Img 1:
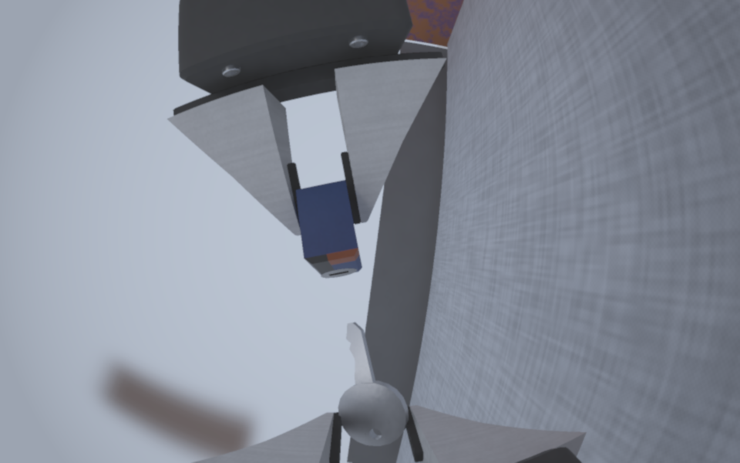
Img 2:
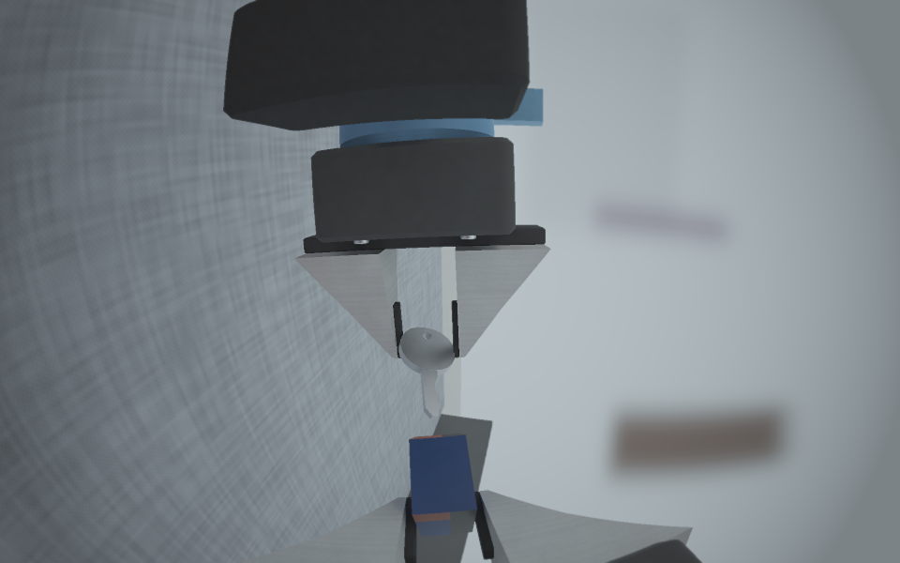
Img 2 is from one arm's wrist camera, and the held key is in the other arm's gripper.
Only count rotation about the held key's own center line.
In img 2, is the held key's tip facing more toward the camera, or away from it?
toward
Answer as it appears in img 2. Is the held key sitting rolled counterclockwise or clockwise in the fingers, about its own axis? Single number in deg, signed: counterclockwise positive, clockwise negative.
-22
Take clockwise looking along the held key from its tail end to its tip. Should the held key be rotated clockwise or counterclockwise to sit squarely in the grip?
clockwise
